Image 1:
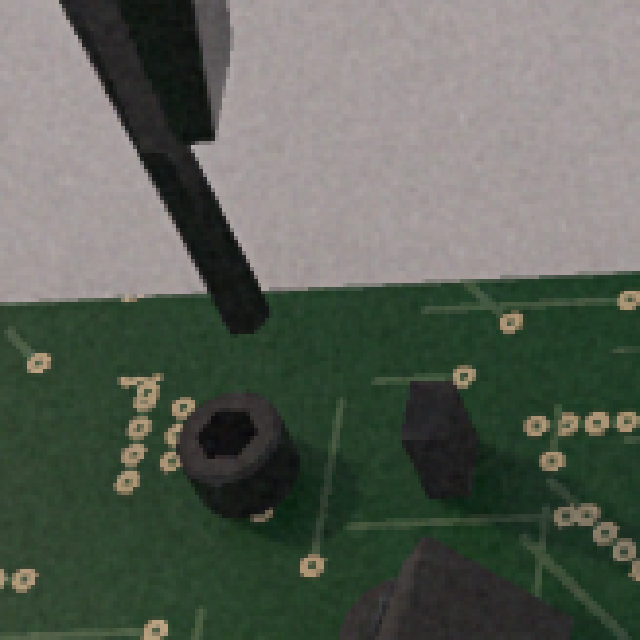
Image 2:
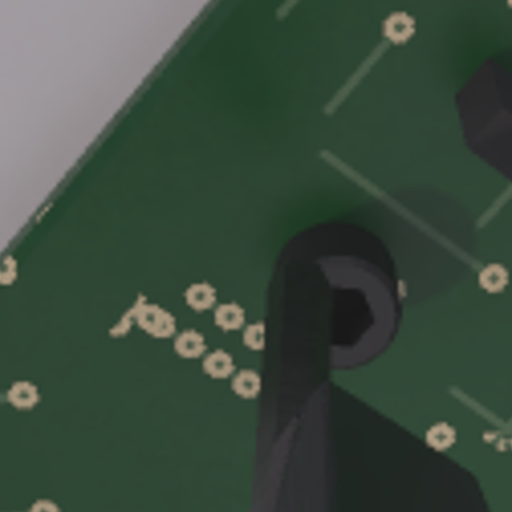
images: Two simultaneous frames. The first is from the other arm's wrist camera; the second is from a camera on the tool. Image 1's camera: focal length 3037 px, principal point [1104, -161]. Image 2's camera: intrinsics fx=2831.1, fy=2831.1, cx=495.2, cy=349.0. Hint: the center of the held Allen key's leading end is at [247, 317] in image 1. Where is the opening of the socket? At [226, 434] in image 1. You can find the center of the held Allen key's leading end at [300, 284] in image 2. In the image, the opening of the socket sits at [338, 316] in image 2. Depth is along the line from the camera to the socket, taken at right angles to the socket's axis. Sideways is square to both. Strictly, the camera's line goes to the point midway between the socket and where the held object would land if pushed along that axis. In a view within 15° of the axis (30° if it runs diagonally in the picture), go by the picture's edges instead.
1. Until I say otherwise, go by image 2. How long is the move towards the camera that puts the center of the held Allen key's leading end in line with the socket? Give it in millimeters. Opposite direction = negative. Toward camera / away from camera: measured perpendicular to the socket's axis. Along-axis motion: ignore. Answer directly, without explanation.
-5.2
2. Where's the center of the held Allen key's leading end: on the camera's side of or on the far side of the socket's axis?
Camera's side
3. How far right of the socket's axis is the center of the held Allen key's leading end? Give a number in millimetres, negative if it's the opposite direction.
-1.9
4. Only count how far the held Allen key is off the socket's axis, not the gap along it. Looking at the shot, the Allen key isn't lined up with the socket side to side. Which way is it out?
Left
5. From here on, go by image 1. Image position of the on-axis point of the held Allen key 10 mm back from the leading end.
[202, 226]
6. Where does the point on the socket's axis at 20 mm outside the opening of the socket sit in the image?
[134, 269]
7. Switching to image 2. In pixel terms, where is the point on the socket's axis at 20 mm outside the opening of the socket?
[359, 489]
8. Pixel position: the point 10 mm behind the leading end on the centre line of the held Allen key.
[296, 365]
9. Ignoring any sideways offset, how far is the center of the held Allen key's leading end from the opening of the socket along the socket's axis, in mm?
6.4 mm
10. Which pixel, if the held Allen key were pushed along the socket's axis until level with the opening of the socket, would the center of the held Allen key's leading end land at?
[295, 235]
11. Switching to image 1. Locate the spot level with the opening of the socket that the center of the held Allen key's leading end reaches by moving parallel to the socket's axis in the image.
[274, 367]
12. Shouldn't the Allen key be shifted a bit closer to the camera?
Yes
